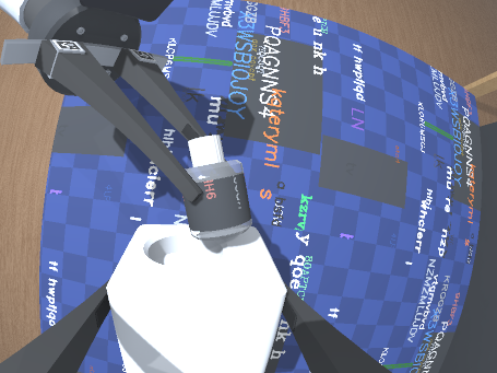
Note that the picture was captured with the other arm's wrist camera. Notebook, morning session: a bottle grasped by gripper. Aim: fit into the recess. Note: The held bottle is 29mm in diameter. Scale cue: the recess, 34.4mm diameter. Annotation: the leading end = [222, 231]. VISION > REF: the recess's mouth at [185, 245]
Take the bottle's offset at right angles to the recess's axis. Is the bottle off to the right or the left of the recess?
It's off to the right.
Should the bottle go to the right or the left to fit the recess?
It should go to the left.
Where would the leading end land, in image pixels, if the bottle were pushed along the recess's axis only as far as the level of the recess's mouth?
[221, 240]
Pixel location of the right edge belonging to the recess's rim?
[223, 246]
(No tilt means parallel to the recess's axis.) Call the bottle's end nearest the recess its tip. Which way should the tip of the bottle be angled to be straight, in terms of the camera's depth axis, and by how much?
Away from the camera, 9°
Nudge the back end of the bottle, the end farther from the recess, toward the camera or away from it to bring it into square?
Toward the camera
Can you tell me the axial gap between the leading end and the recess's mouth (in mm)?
4.6 mm
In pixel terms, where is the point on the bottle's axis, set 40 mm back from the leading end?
[205, 146]
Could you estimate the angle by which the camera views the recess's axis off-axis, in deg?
64°
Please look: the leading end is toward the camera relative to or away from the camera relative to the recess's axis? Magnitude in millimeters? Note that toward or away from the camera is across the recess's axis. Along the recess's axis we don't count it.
Away, 6.6 mm
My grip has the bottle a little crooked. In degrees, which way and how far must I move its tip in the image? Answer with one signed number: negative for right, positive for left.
13°
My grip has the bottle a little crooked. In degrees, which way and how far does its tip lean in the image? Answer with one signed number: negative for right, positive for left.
-13°
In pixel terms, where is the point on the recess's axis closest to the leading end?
[185, 236]
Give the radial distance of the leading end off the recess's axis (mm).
17.8 mm
